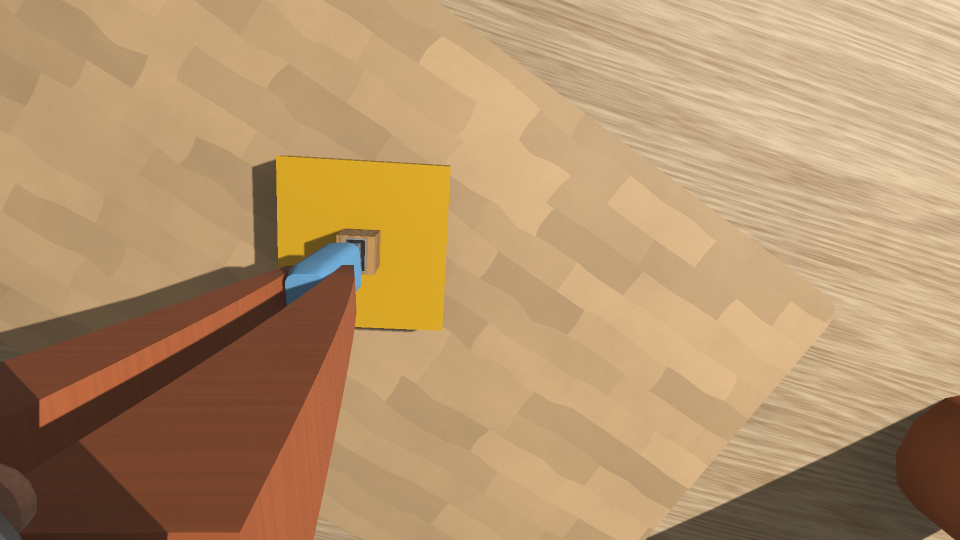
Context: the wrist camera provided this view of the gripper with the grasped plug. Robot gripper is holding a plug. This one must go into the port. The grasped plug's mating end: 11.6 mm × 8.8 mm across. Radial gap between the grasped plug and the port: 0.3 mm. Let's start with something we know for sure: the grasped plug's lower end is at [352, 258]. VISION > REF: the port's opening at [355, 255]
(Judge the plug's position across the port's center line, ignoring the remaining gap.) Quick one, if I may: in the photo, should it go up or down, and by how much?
Down, 1 mm

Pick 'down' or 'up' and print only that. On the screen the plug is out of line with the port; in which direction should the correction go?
down
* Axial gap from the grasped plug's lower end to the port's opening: 11 mm
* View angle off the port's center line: 15°
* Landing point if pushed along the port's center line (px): [357, 252]
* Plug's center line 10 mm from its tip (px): [346, 263]
